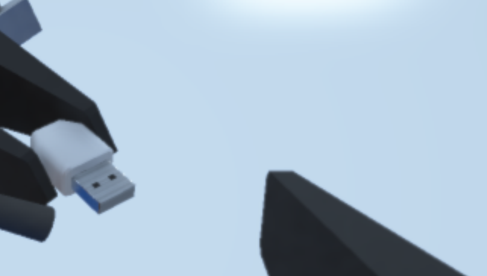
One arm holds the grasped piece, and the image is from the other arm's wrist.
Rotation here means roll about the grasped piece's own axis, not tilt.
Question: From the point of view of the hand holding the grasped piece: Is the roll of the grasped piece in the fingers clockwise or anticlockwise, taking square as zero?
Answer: anticlockwise
